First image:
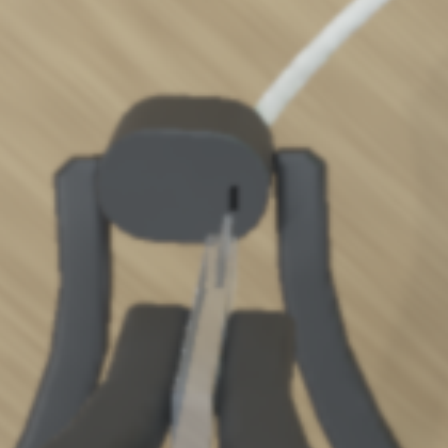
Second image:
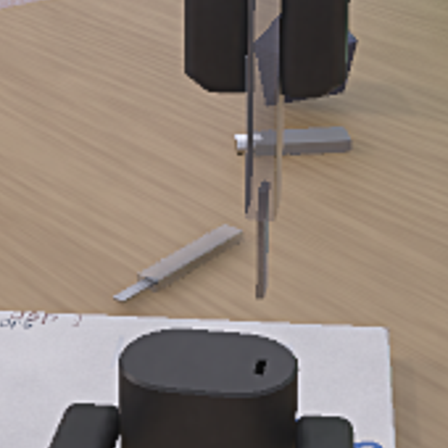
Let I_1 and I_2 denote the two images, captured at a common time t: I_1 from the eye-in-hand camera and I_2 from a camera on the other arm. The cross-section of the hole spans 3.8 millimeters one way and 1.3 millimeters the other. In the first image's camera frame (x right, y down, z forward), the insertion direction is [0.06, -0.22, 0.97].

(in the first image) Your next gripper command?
It's lined up and straight, so push it straight in.

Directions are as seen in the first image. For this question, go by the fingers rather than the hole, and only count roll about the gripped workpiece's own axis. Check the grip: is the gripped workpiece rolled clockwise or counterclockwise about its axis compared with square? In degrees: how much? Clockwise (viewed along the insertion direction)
Unclear from this view: somewhere between 26° clockwise and 5° counterclockwise. A closer look or another angle would help.
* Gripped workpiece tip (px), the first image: (228, 228)
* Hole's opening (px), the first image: (233, 198)
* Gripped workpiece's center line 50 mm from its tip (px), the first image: (192, 419)
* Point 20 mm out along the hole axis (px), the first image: (223, 255)
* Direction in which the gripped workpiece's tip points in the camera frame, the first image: [0.06, -0.22, 0.97]
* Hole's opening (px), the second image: (260, 367)
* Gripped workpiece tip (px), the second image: (261, 293)
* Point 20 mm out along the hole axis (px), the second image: (263, 228)
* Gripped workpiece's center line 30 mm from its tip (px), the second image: (266, 70)
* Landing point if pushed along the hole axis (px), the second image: (260, 367)
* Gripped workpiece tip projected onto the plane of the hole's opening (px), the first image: (233, 198)
